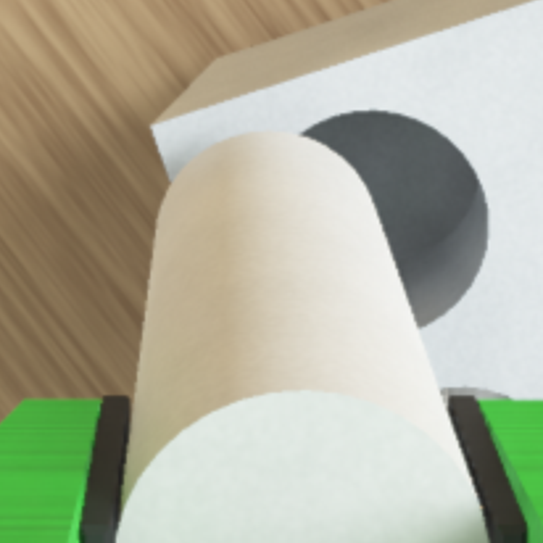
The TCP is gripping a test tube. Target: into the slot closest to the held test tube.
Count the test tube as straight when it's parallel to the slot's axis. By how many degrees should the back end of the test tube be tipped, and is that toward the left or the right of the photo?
7°, toward the left.
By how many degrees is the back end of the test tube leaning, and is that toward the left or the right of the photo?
7°, toward the right.
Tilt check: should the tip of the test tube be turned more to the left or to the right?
right
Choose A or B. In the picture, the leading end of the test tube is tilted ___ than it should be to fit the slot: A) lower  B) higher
B
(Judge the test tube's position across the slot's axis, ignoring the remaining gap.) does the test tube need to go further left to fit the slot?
no
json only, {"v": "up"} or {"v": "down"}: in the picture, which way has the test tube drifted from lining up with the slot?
{"v": "down"}
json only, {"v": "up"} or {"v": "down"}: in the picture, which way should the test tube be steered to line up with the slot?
{"v": "up"}
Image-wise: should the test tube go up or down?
Up
